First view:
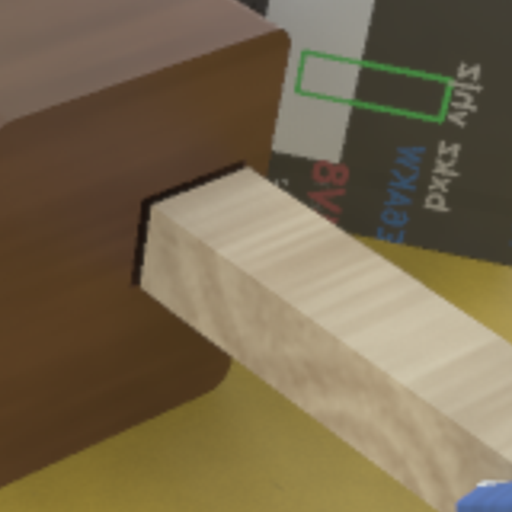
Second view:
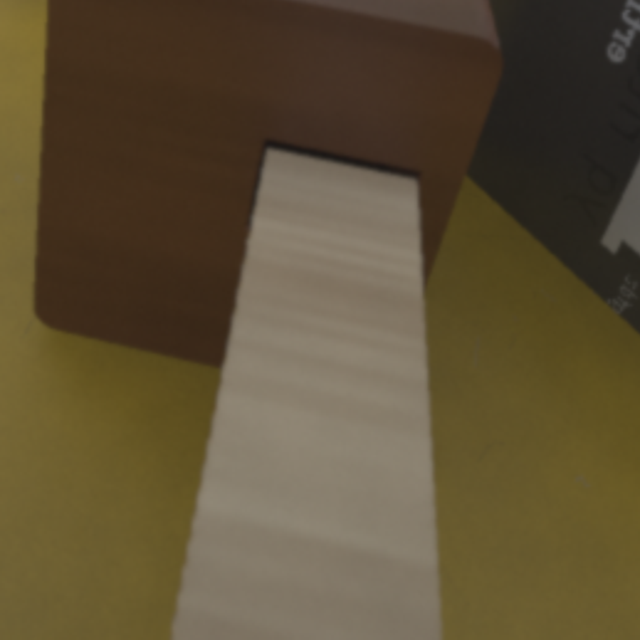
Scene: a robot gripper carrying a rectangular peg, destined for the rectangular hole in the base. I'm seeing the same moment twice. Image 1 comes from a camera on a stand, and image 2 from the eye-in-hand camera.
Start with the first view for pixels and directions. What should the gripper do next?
It's lined up and straight, so guide it straight in.

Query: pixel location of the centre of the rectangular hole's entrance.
x=188, y=224

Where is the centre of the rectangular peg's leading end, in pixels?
x=189, y=223

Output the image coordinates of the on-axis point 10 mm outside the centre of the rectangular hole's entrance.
x=233, y=256

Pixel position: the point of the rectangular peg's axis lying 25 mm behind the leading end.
x=305, y=306

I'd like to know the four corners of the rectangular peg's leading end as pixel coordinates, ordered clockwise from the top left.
x=151, y=206, x=236, y=173, x=224, y=240, x=141, y=274

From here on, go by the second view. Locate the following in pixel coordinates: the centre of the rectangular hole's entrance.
x=330, y=201

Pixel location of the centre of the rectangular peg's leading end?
x=331, y=201

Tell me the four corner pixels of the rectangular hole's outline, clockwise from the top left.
x=265, y=140, x=420, y=173, x=392, y=259, x=247, y=227

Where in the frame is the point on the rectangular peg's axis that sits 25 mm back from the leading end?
x=319, y=343

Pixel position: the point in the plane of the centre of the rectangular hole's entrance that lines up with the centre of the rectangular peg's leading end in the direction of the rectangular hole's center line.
x=331, y=200

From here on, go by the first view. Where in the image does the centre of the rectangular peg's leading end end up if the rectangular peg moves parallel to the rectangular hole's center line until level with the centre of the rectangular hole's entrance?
x=188, y=223
